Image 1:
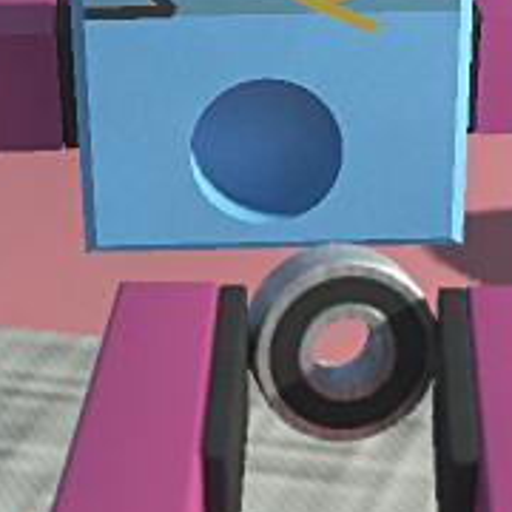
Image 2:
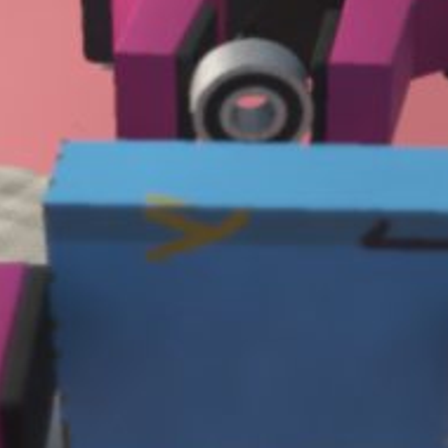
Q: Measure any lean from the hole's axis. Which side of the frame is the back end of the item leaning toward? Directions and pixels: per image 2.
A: Left
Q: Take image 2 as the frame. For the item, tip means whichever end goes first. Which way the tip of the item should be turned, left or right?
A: It should be turned to the left.
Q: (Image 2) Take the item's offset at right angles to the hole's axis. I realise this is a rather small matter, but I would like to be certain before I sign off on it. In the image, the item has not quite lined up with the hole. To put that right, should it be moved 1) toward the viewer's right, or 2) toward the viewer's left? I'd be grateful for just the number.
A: 1
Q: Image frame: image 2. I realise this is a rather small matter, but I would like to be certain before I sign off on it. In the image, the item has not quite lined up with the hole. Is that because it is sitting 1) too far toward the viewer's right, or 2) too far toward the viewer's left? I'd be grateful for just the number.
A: 2
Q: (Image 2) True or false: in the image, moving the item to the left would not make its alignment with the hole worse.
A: False
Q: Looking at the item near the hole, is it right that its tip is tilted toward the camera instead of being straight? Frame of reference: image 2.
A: No
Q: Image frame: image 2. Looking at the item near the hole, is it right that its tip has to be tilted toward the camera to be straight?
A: Yes
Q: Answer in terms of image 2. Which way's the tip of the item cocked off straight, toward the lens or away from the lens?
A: Away
